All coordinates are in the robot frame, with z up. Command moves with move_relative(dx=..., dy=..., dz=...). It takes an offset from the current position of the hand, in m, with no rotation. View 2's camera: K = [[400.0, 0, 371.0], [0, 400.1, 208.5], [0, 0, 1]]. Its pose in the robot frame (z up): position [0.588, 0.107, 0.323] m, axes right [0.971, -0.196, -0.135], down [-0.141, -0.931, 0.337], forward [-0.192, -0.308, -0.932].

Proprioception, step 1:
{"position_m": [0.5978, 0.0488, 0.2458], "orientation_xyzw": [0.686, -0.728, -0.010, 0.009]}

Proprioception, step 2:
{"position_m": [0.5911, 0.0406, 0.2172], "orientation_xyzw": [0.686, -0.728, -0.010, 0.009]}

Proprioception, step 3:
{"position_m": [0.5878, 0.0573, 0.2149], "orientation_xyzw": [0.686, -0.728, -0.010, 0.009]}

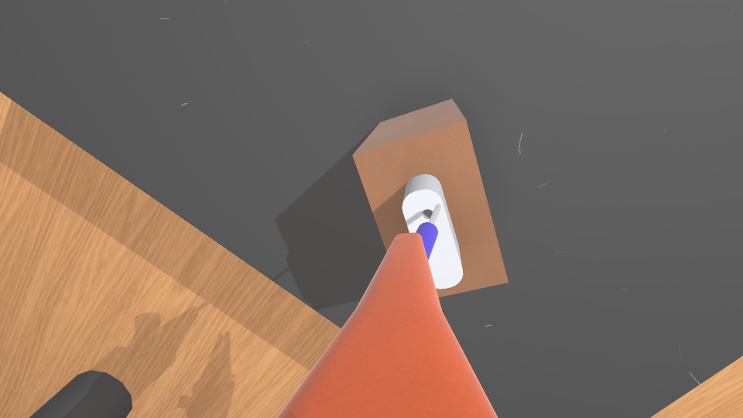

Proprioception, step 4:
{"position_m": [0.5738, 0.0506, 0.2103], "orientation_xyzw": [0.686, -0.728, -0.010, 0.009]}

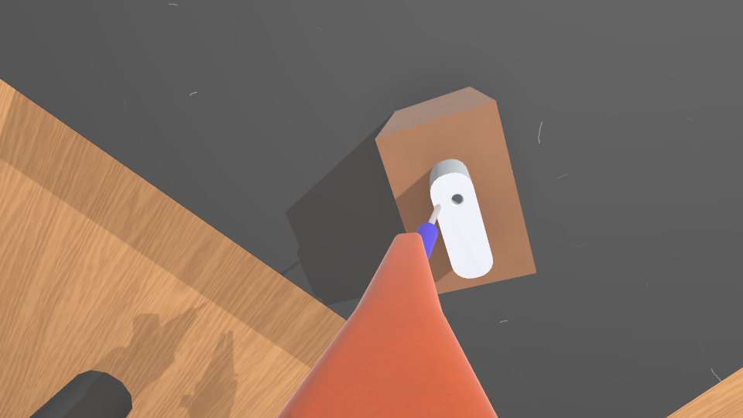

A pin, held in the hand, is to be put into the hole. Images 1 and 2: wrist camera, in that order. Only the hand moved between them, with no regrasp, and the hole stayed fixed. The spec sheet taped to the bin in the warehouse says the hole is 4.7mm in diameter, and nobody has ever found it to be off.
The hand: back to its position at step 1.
move_relative(dx=0.0240, dy=-0.0018, dz=0.0355)
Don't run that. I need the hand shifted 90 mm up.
move_relative(dx=0.0000, dy=0.0000, dz=0.0900)
